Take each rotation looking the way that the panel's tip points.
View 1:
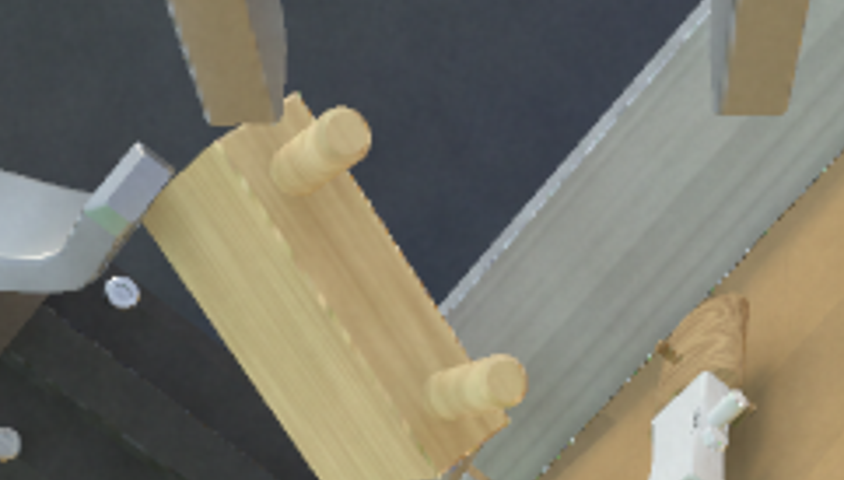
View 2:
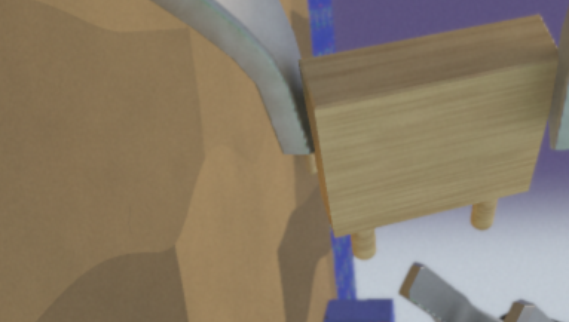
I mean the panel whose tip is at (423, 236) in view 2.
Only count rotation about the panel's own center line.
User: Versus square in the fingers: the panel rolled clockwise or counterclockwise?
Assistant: Counterclockwise

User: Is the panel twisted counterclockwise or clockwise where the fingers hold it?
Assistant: Counterclockwise

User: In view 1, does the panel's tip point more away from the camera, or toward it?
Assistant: Toward
